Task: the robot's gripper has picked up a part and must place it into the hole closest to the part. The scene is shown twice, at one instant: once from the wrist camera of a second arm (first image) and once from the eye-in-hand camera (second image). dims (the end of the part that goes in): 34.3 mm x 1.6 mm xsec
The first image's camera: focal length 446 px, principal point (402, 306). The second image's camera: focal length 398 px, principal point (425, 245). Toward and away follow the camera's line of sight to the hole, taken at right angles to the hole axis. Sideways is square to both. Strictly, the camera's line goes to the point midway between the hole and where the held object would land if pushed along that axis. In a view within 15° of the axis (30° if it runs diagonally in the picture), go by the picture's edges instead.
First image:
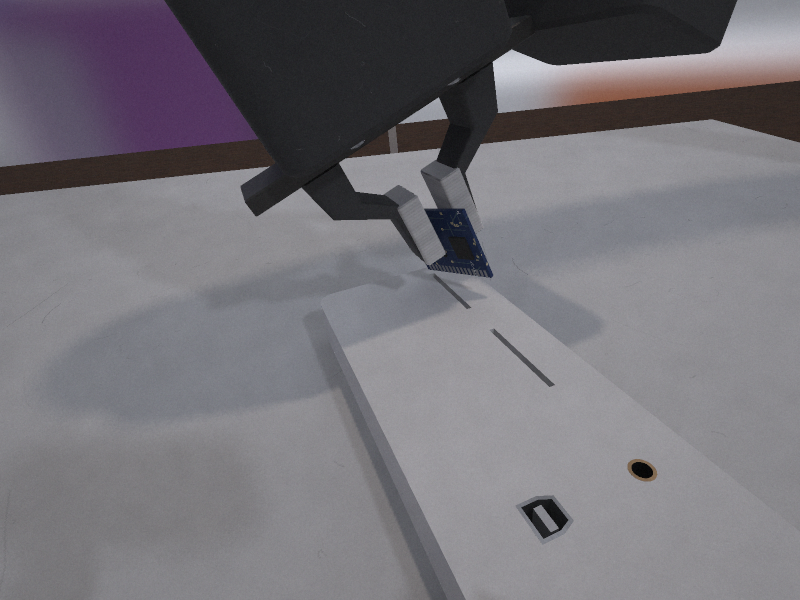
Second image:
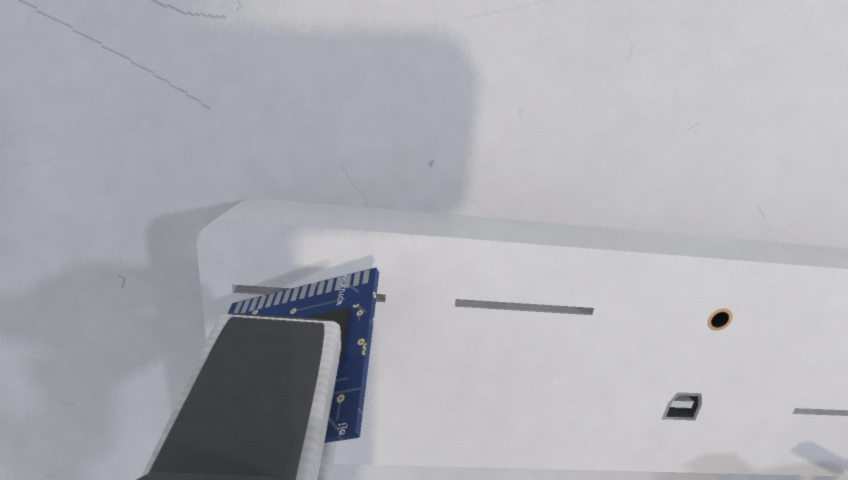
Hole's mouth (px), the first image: (449, 289)
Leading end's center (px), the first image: (459, 272)
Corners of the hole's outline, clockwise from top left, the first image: (430, 274), (434, 273), (471, 307), (467, 309)
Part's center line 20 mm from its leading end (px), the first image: (441, 235)
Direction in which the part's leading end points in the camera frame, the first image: [0.44, 0.69, 0.57]
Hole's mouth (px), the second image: (310, 293)
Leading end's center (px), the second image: (303, 287)
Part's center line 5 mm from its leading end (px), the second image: (297, 306)
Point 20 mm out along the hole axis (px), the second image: (287, 344)
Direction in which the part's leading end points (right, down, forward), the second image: [0.00, -0.67, 0.74]
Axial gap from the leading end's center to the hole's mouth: 6.9 mm
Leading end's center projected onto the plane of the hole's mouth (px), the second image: (310, 274)
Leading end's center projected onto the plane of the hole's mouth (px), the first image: (459, 286)

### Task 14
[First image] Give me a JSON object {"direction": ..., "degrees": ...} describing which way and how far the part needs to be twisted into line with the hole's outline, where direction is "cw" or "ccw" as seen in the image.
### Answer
{"direction": "cw", "degrees": 25.6}

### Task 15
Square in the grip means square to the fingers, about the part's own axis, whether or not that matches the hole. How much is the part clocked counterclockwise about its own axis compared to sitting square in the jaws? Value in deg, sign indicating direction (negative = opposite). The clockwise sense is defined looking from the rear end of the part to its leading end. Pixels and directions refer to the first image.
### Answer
25.6

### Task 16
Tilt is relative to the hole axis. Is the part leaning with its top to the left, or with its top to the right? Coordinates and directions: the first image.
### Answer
Top to the left

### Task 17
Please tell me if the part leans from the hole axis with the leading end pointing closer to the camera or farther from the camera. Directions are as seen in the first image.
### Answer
Farther

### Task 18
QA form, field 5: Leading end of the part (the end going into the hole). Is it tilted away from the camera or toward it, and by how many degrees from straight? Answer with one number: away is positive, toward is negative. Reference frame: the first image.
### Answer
9.1°

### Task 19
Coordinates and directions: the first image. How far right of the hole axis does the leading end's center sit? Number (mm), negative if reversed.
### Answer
4.4

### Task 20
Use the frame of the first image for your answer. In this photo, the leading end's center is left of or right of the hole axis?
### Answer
Right

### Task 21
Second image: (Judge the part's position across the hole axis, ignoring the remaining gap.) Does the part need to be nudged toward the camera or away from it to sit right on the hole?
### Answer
Away from it

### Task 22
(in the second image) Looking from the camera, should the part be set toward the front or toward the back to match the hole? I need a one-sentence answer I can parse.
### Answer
It should be set toward the back.
